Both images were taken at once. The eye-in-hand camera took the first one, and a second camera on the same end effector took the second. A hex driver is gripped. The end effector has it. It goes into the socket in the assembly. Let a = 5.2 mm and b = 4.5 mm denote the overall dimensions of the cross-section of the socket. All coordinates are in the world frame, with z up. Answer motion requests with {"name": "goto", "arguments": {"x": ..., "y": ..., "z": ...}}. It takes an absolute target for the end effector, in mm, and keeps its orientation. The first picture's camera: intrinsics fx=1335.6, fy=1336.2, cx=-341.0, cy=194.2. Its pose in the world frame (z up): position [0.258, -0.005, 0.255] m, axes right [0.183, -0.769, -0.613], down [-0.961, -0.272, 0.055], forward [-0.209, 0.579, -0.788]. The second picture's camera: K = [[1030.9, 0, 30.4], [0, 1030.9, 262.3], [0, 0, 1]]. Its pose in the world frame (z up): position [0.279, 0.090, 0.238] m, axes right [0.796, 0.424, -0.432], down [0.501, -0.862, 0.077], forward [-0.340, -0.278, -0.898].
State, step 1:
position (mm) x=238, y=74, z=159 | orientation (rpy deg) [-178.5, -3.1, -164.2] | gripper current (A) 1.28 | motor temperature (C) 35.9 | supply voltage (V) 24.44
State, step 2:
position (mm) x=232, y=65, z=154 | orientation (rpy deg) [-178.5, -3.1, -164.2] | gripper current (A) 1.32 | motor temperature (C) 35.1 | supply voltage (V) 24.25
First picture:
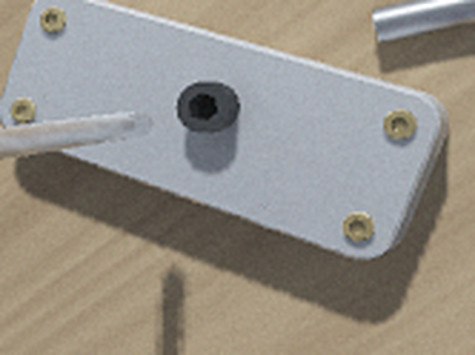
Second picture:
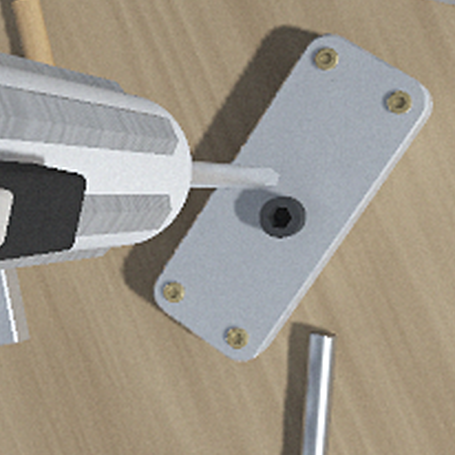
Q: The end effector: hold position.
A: {"name": "goto", "arguments": {"x": 232, "y": 65, "z": 154}}
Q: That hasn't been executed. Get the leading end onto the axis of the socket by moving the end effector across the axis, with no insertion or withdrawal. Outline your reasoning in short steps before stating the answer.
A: Now at x=232, y=65, z=154
Move by x=5, y=-7, z=0
x: 232 + 5 = 237
y: 65 - 7 = 58
z: 154 + 0 = 154
Answer: {"name": "goto", "arguments": {"x": 237, "y": 58, "z": 154}}
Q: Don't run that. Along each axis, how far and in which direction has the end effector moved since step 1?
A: x=-6, y=-9, z=-5
